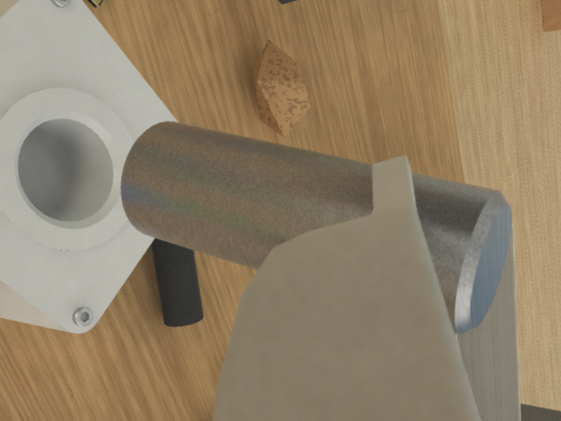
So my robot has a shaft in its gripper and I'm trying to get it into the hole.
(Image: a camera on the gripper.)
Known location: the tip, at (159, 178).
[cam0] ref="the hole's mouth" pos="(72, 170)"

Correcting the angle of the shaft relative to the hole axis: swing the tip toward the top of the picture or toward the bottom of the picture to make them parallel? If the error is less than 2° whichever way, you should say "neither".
down

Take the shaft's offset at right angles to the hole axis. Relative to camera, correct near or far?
Far

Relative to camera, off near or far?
Near

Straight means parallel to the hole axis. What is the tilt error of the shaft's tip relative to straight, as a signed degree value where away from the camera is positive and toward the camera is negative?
-7°

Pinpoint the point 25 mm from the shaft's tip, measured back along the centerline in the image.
(243, 200)

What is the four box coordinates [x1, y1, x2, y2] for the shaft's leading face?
[121, 128, 193, 226]

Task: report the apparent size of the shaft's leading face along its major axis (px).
99

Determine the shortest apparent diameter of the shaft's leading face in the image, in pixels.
70

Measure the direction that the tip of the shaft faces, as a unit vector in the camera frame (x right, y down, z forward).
[-0.88, -0.25, 0.41]

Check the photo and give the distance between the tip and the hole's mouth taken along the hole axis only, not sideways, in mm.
40.4

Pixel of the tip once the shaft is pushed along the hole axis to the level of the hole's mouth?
(64, 180)

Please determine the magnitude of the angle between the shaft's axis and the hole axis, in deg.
14
